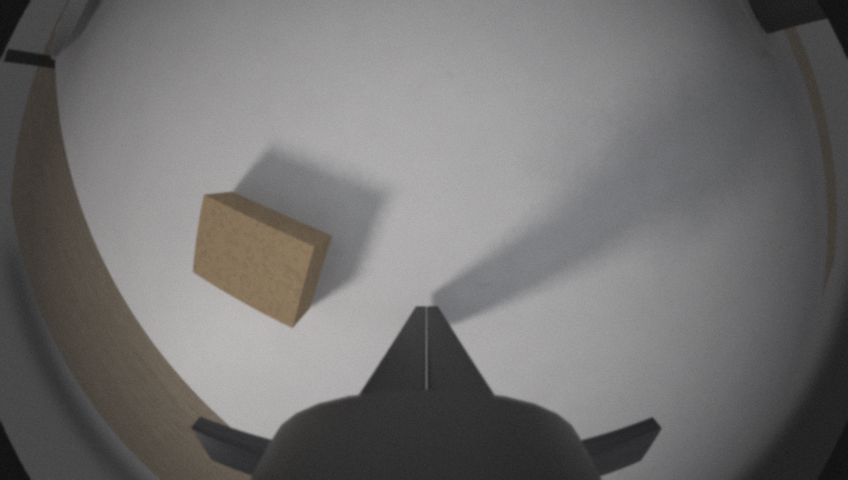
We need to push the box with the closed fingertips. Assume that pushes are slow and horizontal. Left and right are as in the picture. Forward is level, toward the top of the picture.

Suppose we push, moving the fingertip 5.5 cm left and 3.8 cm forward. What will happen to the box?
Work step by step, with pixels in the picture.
The push goes from [426, 321] to [310, 244].
In the picture, it goes mostly left.
The center of mass is at [256, 254]. Projected to the push's height, it's at [263, 251].
The push's line passes above the center of mass.
Pushing left, above the center of mass, turns it counterclockwise.
Answer: It slides, and turns counterclockwise by about 20° (seen from above).
